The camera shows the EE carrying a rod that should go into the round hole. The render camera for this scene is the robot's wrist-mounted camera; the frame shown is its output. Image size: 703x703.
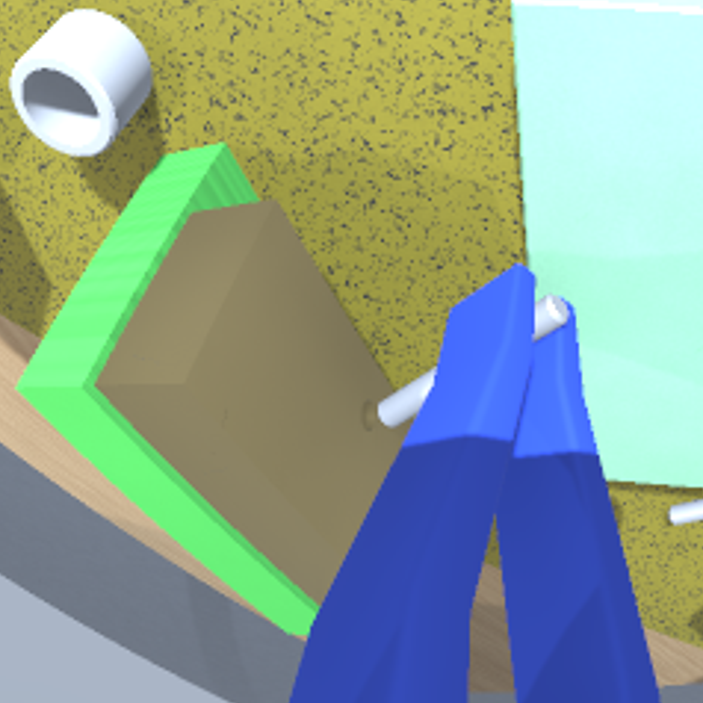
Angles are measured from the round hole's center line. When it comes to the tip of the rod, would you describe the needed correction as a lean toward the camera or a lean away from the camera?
Toward

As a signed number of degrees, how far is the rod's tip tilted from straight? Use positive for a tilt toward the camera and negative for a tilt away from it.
-18°

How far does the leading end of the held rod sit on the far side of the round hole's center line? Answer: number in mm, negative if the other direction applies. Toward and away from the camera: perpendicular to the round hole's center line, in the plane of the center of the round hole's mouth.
0.0

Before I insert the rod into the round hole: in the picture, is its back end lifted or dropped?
Lifted

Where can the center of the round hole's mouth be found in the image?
[368, 415]

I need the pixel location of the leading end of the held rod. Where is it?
[386, 415]

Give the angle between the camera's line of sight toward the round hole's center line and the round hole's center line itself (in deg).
61

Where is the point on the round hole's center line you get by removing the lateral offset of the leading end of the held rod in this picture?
[386, 415]

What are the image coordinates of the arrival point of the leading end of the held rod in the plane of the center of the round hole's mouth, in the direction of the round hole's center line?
[368, 415]
